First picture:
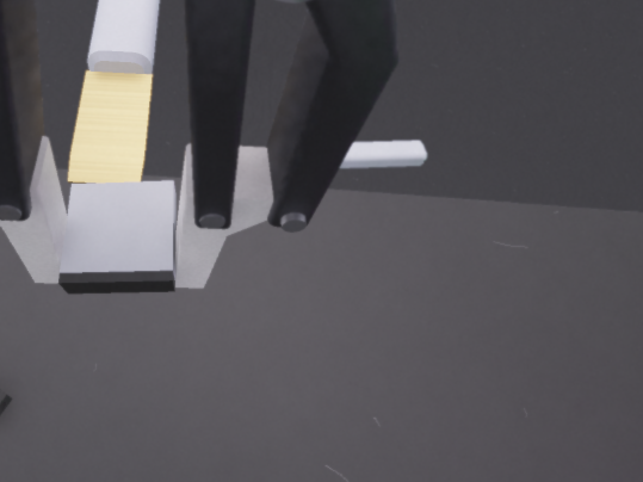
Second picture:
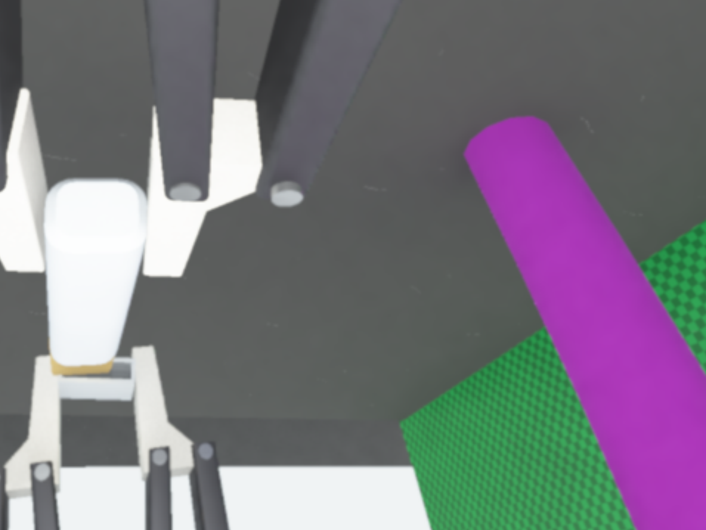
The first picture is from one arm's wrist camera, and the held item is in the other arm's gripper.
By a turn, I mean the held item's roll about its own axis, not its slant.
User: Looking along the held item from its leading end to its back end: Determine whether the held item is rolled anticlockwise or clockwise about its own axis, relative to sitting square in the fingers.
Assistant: clockwise
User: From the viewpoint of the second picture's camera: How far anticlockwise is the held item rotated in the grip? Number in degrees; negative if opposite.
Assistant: 5
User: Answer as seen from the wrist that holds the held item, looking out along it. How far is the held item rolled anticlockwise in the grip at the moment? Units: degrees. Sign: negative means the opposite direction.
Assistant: 5
